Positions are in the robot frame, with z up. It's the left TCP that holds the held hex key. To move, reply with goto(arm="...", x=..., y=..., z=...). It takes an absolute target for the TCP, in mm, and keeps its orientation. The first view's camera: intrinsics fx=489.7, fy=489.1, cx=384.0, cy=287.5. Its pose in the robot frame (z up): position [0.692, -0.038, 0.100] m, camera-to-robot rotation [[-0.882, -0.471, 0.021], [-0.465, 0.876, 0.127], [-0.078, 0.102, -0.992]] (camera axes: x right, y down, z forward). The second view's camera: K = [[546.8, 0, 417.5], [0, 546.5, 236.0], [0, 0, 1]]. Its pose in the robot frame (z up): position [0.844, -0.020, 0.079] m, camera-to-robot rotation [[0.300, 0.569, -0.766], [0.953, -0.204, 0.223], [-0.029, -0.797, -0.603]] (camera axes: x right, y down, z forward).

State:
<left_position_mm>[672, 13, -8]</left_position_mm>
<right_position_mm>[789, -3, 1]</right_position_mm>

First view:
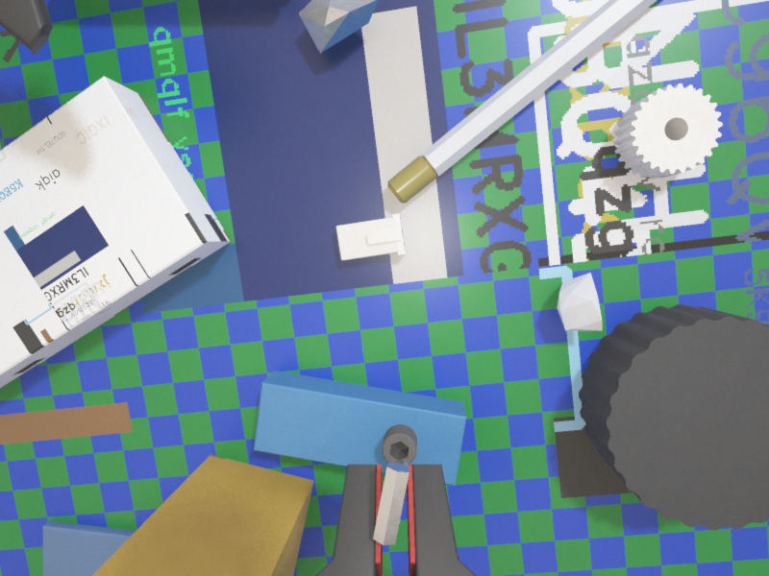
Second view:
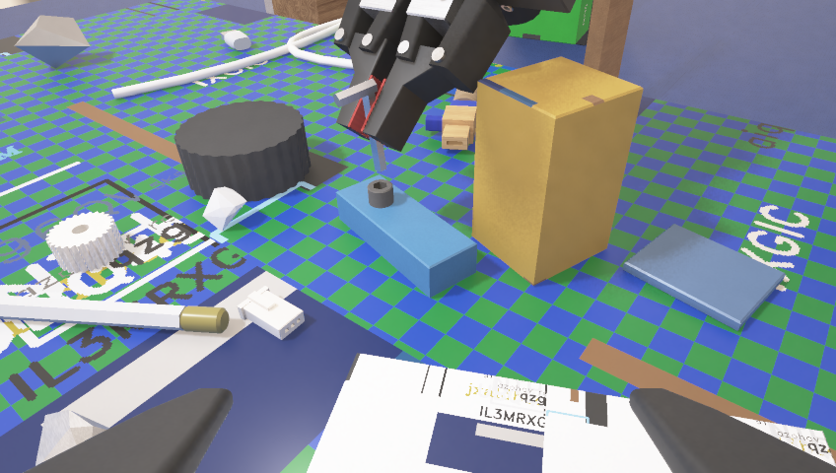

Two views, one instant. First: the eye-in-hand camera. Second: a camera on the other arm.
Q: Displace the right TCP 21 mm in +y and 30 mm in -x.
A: goto(arm="right", x=759, y=18, z=1)
